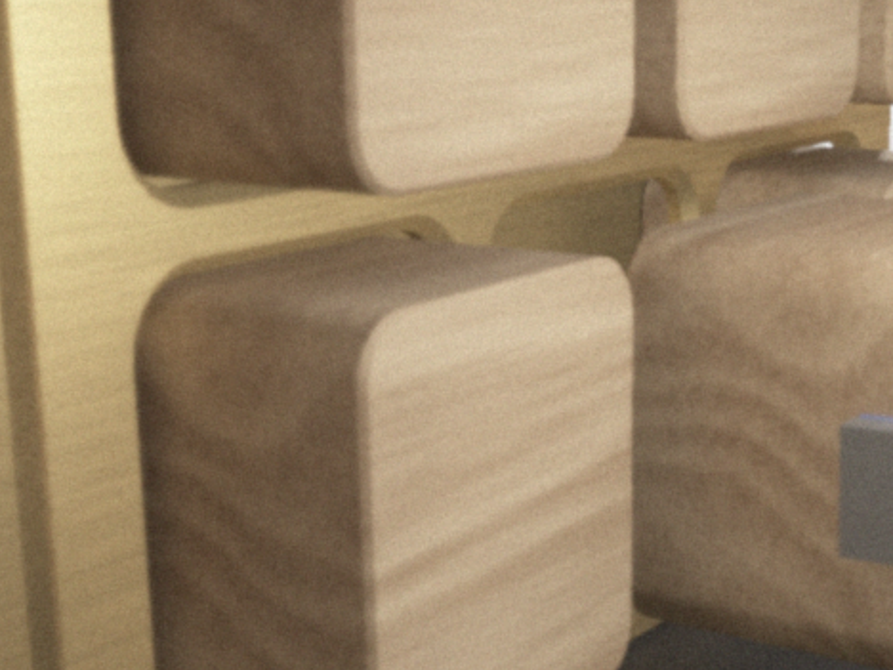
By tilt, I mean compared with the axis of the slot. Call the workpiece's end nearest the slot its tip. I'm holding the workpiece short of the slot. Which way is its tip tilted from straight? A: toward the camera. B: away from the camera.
B
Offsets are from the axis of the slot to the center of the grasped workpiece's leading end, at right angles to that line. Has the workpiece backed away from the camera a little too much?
Yes
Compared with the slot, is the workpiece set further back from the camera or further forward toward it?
Further back
